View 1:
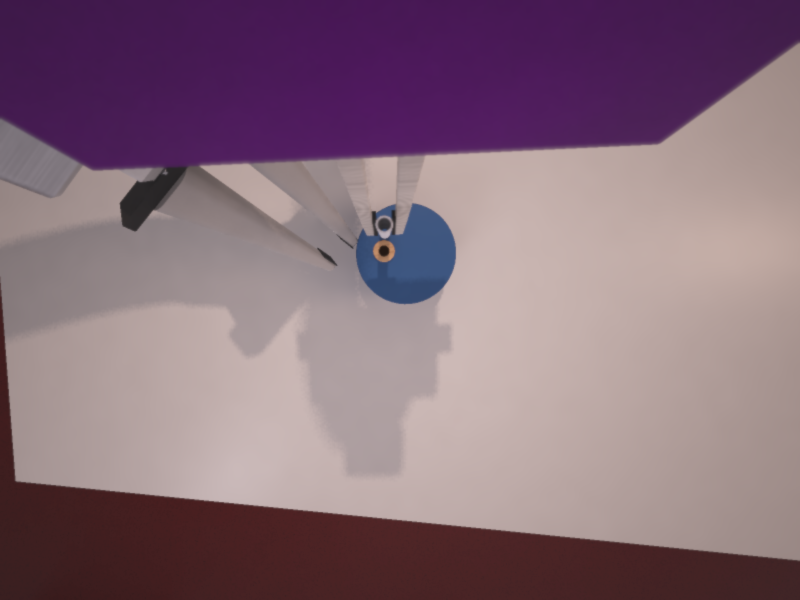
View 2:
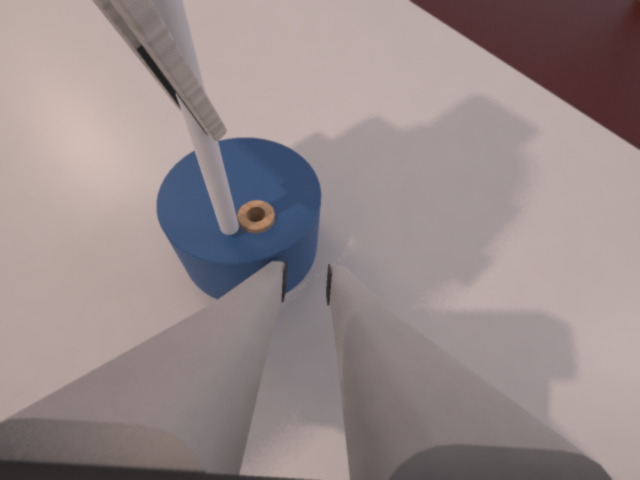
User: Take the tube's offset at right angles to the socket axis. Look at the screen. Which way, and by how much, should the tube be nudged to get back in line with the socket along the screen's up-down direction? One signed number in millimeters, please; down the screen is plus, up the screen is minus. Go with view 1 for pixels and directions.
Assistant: +13 mm
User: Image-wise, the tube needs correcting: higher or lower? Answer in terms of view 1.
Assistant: Lower
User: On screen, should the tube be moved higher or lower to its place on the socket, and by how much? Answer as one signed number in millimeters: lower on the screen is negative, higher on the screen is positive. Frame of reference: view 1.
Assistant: -13 mm
